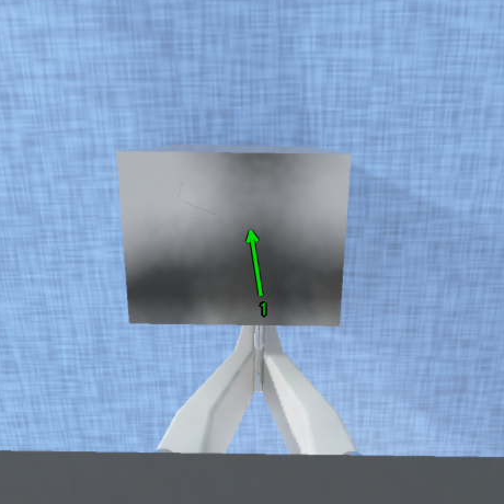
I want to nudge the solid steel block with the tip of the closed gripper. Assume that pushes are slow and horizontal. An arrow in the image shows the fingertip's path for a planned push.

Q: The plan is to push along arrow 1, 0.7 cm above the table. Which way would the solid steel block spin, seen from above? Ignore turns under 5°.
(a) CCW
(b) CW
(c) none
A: c
